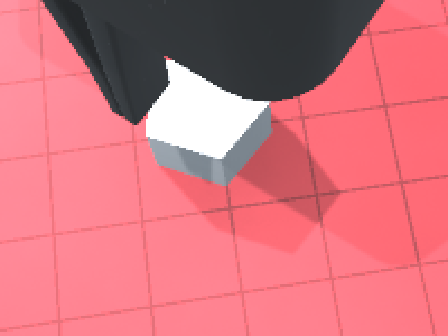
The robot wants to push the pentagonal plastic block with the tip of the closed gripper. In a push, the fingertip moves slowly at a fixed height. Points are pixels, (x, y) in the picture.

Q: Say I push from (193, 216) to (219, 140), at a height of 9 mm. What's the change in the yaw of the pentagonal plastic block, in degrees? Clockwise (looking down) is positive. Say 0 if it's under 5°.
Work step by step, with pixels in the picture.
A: In the picture, it goes mostly up.
The center of mass is at (206, 116). Projected to the push's height, it's at (207, 122).
The push's line passes right of the center of mass.
Pushing up, right of the center of mass, turns it counterclockwise.
Answer: -14
